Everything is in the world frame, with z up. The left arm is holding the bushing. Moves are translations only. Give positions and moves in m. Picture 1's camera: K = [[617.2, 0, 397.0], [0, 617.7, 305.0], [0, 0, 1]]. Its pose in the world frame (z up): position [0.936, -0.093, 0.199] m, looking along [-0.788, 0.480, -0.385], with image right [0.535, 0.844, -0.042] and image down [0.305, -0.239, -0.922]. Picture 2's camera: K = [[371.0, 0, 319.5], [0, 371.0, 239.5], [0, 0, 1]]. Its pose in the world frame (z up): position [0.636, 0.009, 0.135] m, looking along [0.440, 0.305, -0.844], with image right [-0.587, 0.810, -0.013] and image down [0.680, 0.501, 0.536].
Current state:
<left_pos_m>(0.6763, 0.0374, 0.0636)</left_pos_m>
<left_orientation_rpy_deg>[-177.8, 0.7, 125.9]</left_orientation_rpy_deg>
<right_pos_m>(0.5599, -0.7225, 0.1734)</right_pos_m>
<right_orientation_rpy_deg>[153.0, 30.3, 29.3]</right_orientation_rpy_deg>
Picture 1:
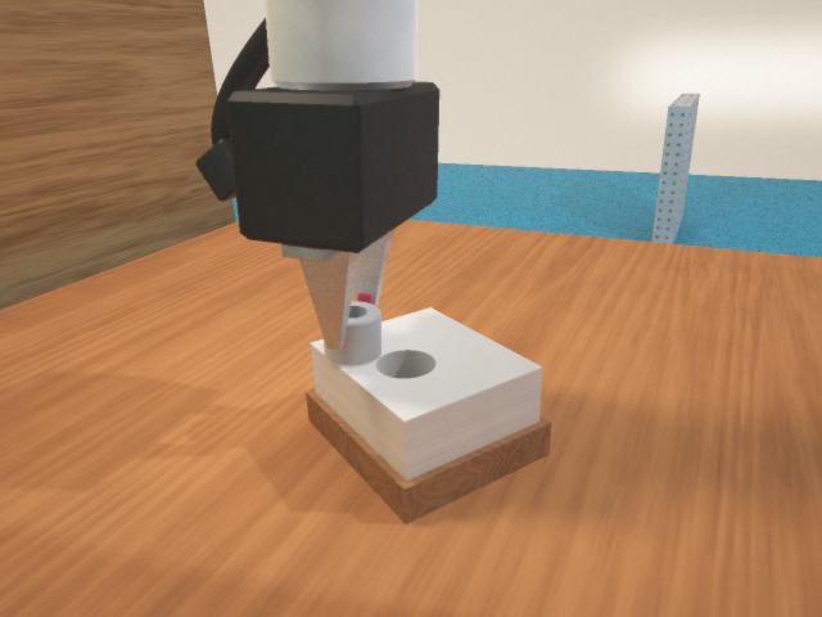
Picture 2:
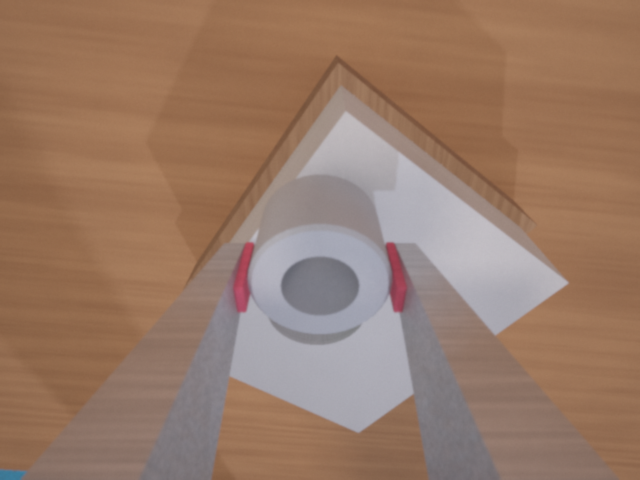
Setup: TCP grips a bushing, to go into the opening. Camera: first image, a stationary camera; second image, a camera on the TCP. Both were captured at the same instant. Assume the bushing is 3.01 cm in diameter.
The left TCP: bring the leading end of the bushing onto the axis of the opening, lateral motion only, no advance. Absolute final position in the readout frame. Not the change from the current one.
(0.7014, 0.0542, 0.0636)
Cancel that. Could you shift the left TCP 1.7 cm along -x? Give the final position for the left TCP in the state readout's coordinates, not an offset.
(0.6593, 0.0374, 0.0636)
